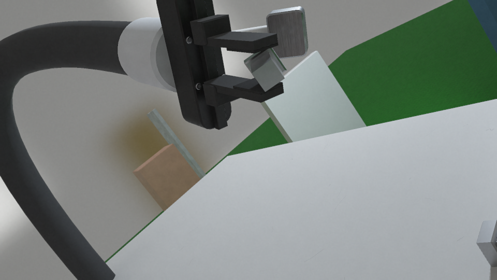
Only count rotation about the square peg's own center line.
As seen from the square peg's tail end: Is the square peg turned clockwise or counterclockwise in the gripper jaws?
clockwise
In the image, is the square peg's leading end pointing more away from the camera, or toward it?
toward
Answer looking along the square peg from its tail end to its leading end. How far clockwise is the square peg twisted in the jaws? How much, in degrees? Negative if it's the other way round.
+27
